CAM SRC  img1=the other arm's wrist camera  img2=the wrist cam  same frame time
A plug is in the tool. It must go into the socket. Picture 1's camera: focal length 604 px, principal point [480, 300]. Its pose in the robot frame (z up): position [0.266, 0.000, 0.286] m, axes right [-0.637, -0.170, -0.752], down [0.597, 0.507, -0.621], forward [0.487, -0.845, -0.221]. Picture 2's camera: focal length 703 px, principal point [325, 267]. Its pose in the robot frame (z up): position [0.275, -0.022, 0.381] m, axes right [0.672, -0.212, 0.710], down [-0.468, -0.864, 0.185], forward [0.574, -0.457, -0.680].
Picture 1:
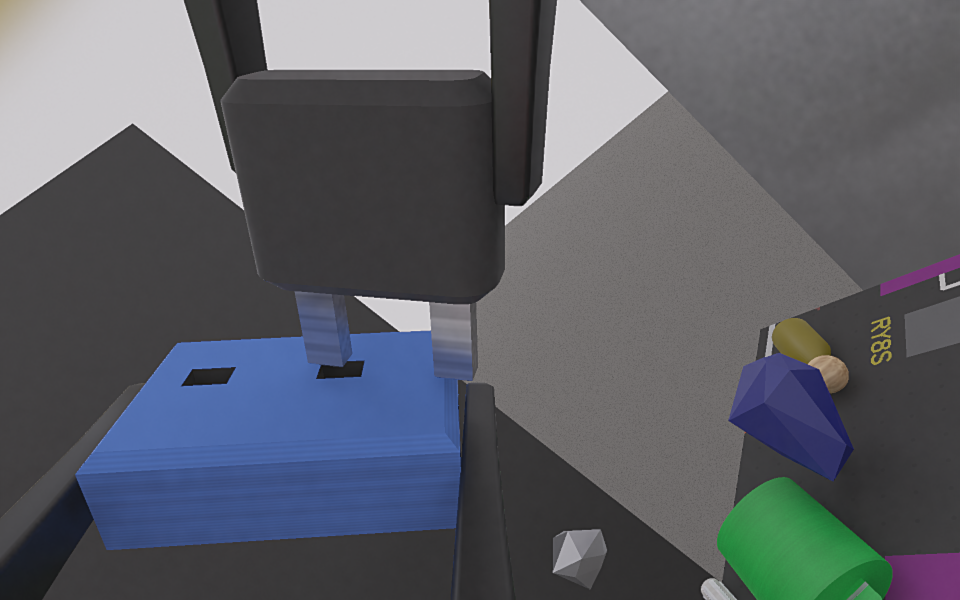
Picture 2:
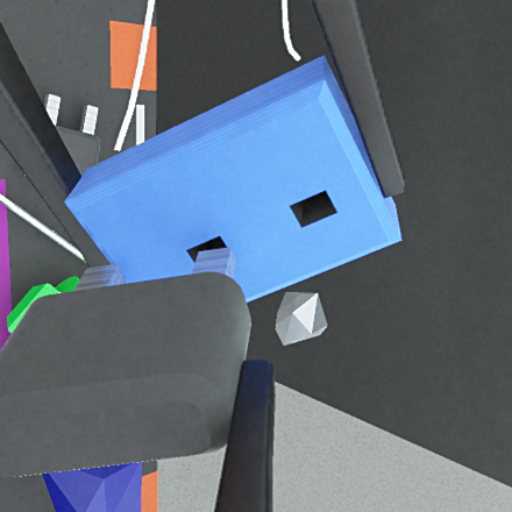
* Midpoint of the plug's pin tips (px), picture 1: [392, 367]
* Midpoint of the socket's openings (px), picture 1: [275, 372]
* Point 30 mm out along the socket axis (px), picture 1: [239, 200]
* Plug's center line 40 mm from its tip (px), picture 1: [365, 120]
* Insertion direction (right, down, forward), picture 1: [0.03, 0.90, 0.44]
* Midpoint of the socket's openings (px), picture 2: [260, 231]
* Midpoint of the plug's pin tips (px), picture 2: [161, 265]
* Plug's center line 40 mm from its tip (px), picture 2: [103, 410]
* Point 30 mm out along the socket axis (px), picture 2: [245, 329]
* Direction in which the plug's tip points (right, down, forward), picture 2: [0.01, -0.52, 0.86]
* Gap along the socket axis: 1.3 mm
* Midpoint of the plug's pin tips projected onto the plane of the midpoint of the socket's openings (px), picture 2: [163, 261]
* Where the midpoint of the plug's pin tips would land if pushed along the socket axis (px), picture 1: [393, 374]

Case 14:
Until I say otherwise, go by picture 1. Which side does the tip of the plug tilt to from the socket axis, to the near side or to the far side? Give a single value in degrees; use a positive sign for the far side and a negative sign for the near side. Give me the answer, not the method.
1

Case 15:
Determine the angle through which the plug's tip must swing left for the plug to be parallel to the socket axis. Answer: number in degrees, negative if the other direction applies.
0

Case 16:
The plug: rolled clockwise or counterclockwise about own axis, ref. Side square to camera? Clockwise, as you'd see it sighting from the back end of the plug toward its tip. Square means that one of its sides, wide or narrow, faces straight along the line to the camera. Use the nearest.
Clockwise

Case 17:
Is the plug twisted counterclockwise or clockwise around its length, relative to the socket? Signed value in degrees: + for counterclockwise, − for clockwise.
-16

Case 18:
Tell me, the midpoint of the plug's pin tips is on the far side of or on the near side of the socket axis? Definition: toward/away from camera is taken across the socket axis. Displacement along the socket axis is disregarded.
Near side

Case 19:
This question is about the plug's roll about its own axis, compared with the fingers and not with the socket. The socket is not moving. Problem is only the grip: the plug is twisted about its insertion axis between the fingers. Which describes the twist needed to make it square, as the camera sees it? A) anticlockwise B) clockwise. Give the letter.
B

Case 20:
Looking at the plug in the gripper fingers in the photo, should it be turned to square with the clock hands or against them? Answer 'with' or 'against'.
with

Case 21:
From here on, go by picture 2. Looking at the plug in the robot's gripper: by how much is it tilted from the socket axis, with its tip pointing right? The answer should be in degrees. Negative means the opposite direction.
1

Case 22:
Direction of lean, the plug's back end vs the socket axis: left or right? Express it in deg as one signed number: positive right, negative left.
-1
